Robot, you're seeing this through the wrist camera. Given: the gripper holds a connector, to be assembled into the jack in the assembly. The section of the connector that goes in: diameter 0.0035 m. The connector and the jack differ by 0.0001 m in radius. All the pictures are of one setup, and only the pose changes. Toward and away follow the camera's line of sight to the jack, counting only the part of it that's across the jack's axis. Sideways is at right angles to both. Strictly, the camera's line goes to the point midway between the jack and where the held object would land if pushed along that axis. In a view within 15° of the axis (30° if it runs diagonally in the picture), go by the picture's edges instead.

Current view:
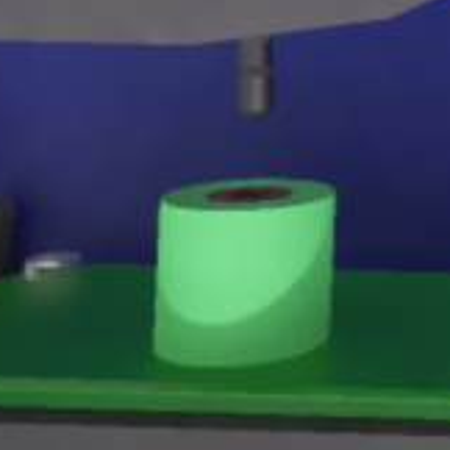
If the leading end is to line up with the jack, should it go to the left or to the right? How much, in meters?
Left, 0.0003 m
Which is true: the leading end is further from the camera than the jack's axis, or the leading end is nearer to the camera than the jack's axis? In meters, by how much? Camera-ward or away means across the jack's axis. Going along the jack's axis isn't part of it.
Further, 0.0009 m

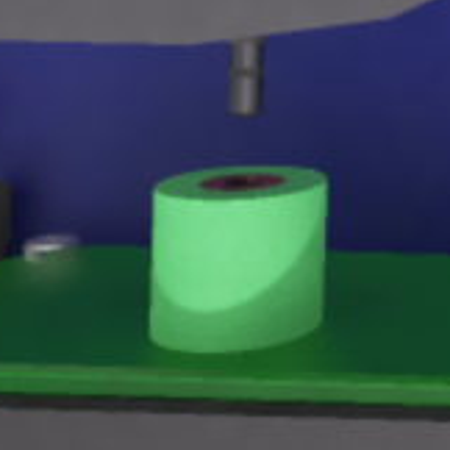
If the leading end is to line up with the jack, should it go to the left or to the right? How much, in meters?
0.0000 m
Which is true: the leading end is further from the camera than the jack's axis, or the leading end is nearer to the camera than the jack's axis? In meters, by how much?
0.0000 m

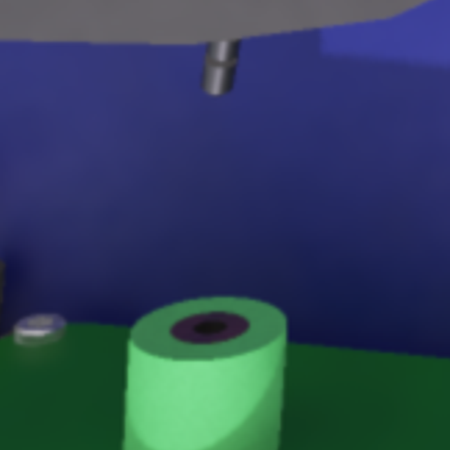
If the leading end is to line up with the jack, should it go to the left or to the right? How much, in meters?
Right, 0.0009 m
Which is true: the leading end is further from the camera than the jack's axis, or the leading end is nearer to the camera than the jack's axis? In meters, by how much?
Nearer, 0.0024 m

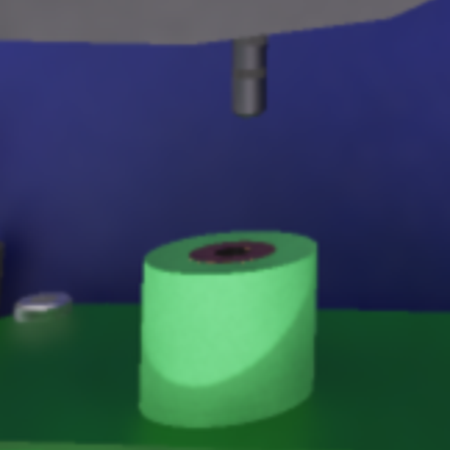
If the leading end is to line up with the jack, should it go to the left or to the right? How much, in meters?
Left, 0.0012 m
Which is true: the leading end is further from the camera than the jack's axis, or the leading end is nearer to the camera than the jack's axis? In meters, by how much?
Further, 0.0005 m

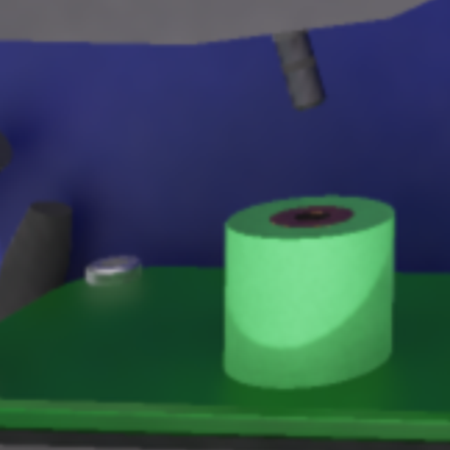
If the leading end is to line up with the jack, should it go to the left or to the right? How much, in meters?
Right, 0.0003 m
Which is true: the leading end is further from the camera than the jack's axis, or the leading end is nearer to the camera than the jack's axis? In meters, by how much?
Nearer, 0.0009 m

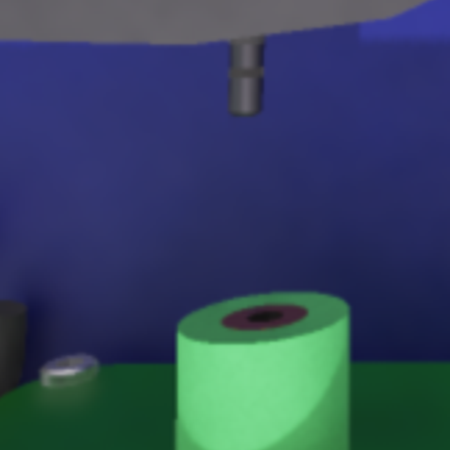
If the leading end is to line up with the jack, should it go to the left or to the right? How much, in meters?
Right, 0.0021 m
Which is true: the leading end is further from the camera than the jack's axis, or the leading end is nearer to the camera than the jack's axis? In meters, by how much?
Further, 0.0008 m
